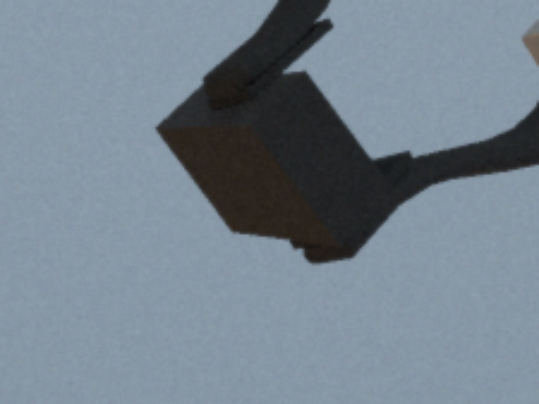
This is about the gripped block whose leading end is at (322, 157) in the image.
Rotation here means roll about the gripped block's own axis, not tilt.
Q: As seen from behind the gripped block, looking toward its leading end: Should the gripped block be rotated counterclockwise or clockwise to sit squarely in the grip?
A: counterclockwise
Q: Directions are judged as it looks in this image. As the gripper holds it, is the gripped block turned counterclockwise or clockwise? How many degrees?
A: 6° counterclockwise
